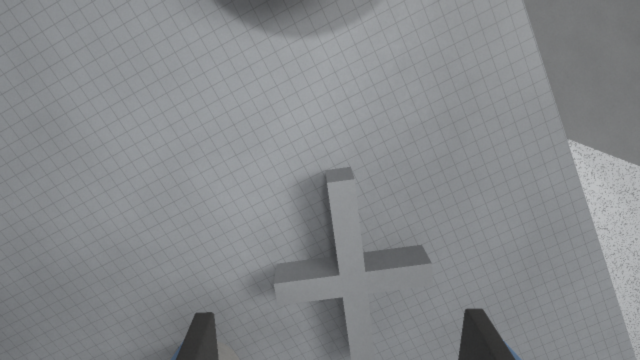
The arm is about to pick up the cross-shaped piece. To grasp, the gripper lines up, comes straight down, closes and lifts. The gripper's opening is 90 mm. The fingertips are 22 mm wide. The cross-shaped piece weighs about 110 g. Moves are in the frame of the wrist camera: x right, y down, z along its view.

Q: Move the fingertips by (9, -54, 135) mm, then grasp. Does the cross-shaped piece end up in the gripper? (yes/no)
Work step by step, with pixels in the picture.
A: Open fingertips: (278, 187) and (407, 186)
Their height above the table: 6 mm
Way in: clear.
The fingers overlap it by 22 mm from their tips.
Width at the pads: 20 mm
Once gripped, the pads press on it head-on.
Weight: about 110 g
Center of mass: (352, 274), 65 mm horizontally from the middle of where it's gripped
The pads can hold that.
Answer: yes
